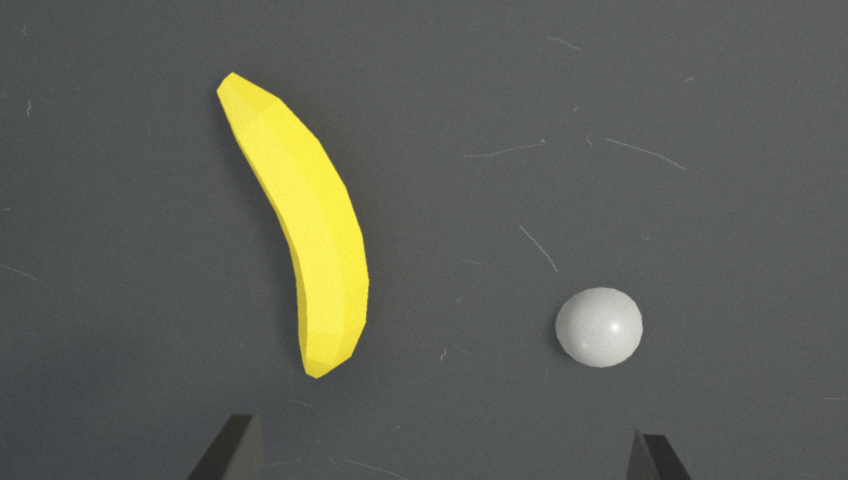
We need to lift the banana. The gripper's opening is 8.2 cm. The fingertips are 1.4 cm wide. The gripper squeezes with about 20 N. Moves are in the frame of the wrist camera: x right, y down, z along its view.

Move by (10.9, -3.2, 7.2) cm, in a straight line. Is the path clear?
Yes.
